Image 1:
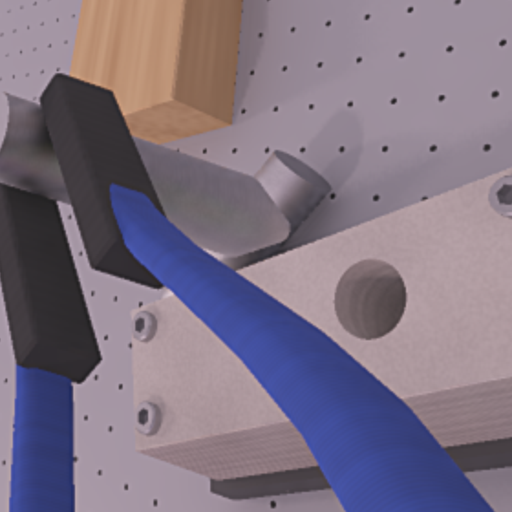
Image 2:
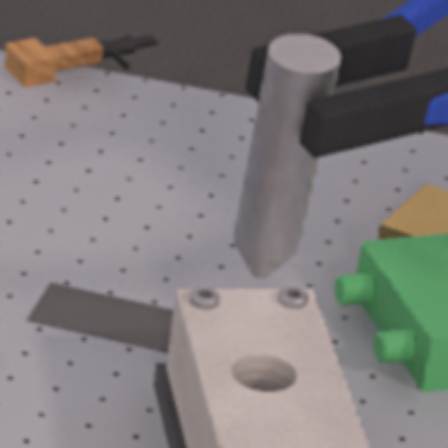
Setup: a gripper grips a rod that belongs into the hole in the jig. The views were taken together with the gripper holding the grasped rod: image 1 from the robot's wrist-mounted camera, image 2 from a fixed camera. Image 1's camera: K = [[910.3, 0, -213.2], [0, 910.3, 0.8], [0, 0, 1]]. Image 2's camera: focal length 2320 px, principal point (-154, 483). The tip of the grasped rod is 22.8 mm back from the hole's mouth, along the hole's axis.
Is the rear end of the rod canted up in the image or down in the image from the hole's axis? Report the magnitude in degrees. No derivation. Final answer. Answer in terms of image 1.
down, 4°

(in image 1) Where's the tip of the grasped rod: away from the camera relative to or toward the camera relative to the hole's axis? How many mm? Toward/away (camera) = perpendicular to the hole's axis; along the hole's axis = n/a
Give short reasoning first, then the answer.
Image 1: tip at (280, 229), hole at (368, 298)
Image 2: tip at (259, 272), hole at (264, 373)
Let g be the gap along the axis, d the offset away from image 1's camera, and s the offset downward in image 1
s ≈ -4.9 mm
In image 1 it looks 14.5 mm out along the axis: 0.69 g + 0.73 d + 0.01 s = 14.5
In image 2 it looks 20.7 mm out along the axis: 0.83 g - 0.52 d - 0.2 s = 20.7
Solving: g = 22.8 mm, d = -1.6 mm
Final answer: toward, 1.6 mm

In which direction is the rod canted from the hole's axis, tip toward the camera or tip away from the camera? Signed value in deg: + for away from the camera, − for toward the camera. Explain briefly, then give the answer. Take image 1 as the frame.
If it were straight, the rod would be seen about 48° from end-on
It's seen about 52° from end-on
Its rear end leans 52 - 48 = 4° away from the camera, so its tip points toward the camera
Final answer: -4
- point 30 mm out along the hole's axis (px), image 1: (228, 239)
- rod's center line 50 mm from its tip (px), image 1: (8, 139)
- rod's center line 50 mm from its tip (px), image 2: (301, 69)
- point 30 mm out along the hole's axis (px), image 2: (282, 253)
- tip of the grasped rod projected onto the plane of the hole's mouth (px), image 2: (246, 362)
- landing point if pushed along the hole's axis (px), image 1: (387, 275)

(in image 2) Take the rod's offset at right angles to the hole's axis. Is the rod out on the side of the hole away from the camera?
Yes

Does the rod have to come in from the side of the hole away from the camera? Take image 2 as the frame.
Yes
